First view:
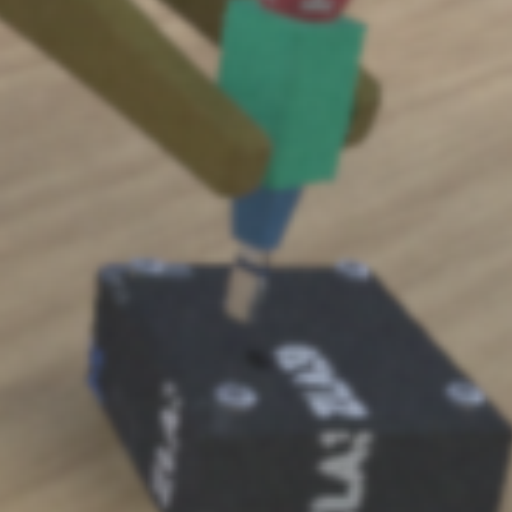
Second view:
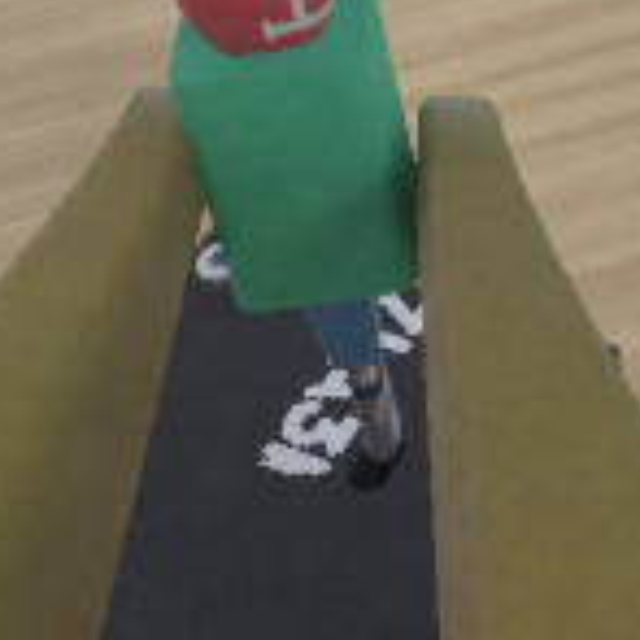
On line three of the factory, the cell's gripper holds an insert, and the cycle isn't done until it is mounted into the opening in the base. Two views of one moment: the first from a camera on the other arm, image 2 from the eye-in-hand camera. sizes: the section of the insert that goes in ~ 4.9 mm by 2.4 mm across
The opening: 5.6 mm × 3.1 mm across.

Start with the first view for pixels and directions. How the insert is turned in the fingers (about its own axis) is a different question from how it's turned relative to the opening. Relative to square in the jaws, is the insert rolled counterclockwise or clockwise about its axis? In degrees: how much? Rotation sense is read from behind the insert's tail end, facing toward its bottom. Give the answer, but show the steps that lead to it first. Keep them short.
Across its bottom, its midline runs from (228, 308) to (255, 323)
Square in the fingers, that would run from (227, 308) to (255, 323)
So it's rolled about 1° clockwise
=> clockwise, 1°
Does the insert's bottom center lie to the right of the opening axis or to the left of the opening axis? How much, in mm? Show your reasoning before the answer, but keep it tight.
Bottom at (241, 315), opening at (256, 359)
Gap along the axis ≈ 5.3 mm
Pushed straight in, it lands at (236, 354)
Its miss has a component of 20.4 px left
Scale that way ≈ 7.88 px/mm
Offset = 20.4 / 7.88 = 2.6 mm
=> left, 2.6 mm
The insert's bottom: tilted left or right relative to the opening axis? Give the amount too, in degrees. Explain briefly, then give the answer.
Bottom at (241, 315)
30 mm back along its center line: (285, 80)
If it were straight, that would be at (273, 79)
The difference has a component of 12.3 px right
At about 8.49 px/mm, that's 12.3 / 8.49 = 1.4 mm
Its tail end leans asin(1.4 / 30) = 3° that way, so its bottom points left
=> left, 3°
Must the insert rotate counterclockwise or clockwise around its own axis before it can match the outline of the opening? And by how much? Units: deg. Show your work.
Across its bottom, its midline runs from (228, 308) to (255, 323)
Matched to the opening, that would run from (235, 308) to (247, 323)
So it's rolled about 28° counterclockwise
=> clockwise, 28°
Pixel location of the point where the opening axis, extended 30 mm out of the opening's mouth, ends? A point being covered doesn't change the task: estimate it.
(289, 128)
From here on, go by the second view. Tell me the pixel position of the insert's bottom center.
(383, 435)
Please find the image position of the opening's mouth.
(376, 461)
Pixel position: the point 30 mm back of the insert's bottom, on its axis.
(298, 116)
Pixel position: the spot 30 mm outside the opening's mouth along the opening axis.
(311, 163)
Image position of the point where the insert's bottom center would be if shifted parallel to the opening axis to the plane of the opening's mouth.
(393, 484)
